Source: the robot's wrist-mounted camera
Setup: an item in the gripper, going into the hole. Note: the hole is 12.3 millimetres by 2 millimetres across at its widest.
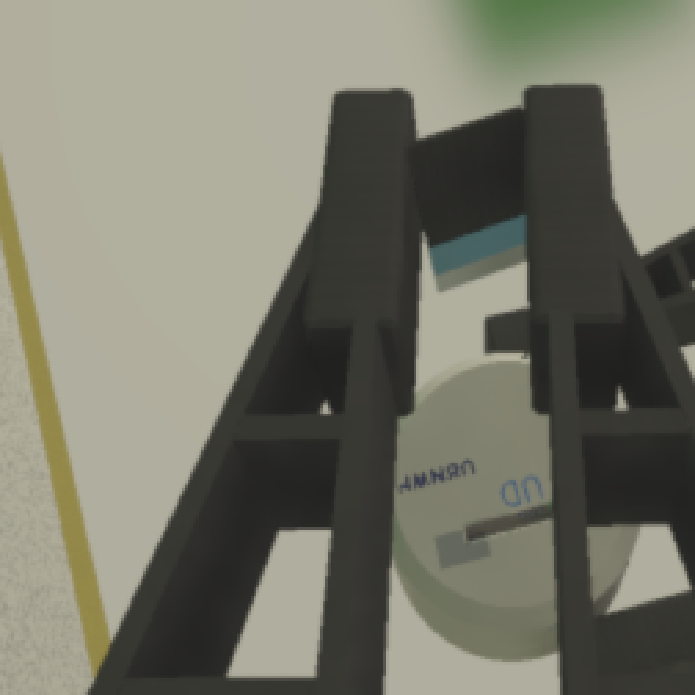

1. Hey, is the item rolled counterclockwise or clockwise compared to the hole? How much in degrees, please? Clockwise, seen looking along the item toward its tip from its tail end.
6 degrees counterclockwise

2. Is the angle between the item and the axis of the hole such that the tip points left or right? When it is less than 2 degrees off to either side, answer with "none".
right

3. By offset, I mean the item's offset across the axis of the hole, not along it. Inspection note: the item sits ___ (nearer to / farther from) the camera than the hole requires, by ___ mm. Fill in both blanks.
Farther from, 14.3 mm

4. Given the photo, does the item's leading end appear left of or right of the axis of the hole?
left

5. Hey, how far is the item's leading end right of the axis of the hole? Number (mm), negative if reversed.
-2.5

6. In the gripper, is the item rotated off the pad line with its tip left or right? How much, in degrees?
1 degree right

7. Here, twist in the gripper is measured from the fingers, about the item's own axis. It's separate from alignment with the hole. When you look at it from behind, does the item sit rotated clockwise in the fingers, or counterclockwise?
counterclockwise
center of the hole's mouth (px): (508, 522)
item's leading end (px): (484, 272)
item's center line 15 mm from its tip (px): (474, 201)
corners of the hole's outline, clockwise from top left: (463, 526), (549, 503), (553, 518), (467, 541)
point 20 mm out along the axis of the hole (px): (508, 477)

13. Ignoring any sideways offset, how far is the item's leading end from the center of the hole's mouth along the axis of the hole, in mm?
Unclear when looking along the axis: probably 44 to 61 mm. A look from the side would help.
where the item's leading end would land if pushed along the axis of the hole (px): (489, 418)
